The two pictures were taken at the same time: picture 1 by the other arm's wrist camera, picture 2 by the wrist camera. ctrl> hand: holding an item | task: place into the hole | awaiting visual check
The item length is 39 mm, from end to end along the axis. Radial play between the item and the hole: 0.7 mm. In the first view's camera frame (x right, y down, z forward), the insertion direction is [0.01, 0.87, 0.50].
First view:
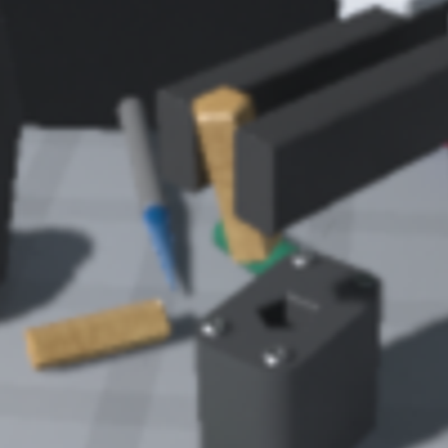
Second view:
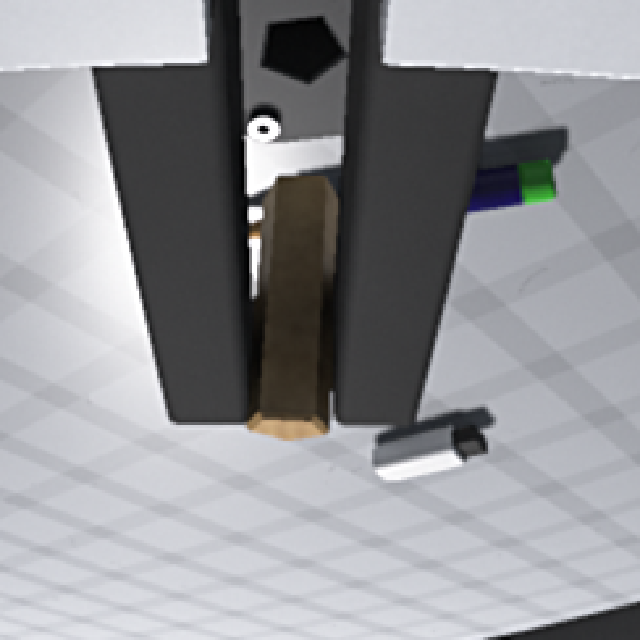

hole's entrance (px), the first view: [286, 312]
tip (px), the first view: [254, 248]
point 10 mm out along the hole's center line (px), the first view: [286, 277]
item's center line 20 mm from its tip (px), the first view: [236, 175]
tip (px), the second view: [302, 190]
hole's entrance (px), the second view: [301, 49]
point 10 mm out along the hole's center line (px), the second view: [301, 88]
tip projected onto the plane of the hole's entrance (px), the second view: [302, 95]
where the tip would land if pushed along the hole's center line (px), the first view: [255, 330]
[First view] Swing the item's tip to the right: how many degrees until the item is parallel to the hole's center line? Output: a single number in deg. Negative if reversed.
-9.9
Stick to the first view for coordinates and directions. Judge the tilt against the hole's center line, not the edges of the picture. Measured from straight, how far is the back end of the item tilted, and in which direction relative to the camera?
5.4°, toward the camera
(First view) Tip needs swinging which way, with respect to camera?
Toward the camera.
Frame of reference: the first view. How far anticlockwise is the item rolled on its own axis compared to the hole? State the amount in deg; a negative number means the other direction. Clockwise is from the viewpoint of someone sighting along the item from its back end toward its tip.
-9.9
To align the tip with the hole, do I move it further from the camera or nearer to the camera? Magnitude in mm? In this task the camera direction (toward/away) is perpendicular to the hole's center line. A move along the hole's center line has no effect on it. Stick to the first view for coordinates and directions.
further, 7 mm
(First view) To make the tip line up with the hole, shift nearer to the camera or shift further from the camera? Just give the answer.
further
